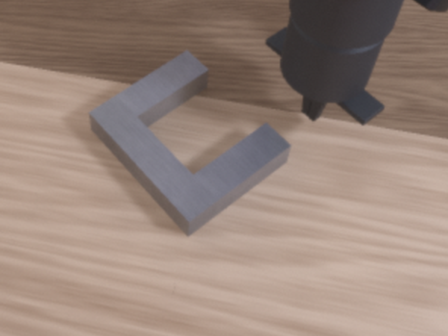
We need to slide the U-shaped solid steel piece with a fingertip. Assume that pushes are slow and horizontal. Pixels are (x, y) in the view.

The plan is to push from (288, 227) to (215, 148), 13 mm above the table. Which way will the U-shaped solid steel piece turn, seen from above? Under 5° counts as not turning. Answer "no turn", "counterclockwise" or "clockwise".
counterclockwise
